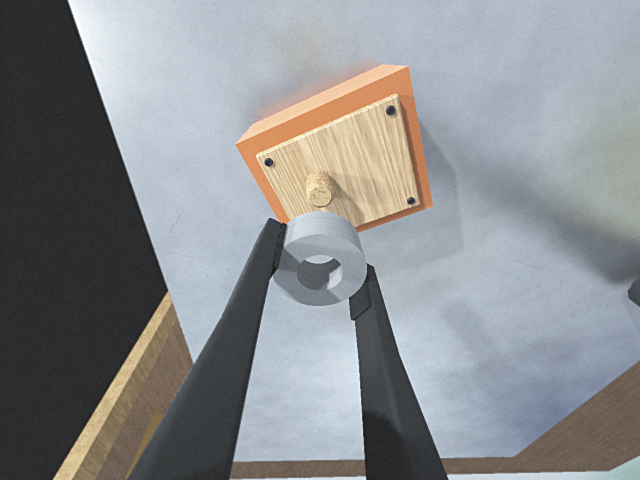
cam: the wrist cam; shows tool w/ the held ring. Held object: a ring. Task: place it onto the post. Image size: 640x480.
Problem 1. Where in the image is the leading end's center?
(318, 247)
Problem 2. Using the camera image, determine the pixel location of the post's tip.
(320, 196)
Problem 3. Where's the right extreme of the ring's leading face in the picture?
(359, 244)
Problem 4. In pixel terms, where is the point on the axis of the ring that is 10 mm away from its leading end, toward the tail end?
(319, 263)
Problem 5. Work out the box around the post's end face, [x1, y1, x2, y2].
[309, 186, 331, 206]
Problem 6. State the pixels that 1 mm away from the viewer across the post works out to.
1.7
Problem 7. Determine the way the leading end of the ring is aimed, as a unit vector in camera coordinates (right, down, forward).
[-0.03, -0.56, 0.83]
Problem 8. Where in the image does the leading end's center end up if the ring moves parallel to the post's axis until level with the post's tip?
(316, 196)
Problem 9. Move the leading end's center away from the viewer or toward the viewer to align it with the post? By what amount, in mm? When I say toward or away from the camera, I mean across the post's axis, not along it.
0.2 mm away
